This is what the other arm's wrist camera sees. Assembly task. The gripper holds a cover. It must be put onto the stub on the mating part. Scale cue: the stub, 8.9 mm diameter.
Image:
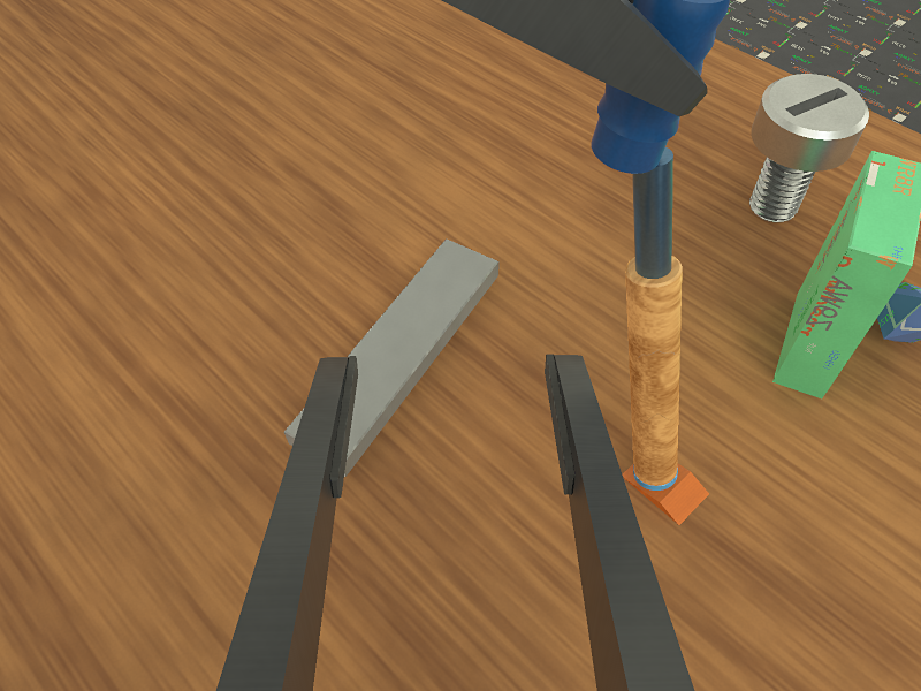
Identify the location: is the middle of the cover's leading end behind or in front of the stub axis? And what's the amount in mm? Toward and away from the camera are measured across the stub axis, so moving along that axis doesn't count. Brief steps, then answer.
Leading end at [625, 151], stub at [652, 156]
Gap along the axis ≈ 2.6 mm
Pushed straight on, it lands at [625, 161]
Its miss has a component of 3.3 px toward the viewer
Scale that way ≈ 2.46 px/mm
Offset = 3.3 / 2.46 = 1.3 mm
Final answer: 1.3 mm in front

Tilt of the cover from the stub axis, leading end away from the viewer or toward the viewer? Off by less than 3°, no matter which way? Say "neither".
away

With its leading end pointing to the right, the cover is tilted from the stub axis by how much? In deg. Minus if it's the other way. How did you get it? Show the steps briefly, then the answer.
Leading end at [625, 151]
30 mm back along its center line: [671, 24]
If it were straight, that would be at [620, 16]
The difference has a component of 51.3 px to the right
At about 5.39 px/mm, that's 51.3 / 5.39 = 9.5 mm
Its back end leans asin(9.5 / 30) = 18° that way, so its leading end points to the left
Final answer: -18
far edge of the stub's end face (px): [652, 145]
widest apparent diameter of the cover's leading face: 71 px
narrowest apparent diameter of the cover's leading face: 42 px
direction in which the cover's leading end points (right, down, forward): [-0.13, 0.61, 0.78]
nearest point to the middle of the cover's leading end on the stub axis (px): [652, 145]
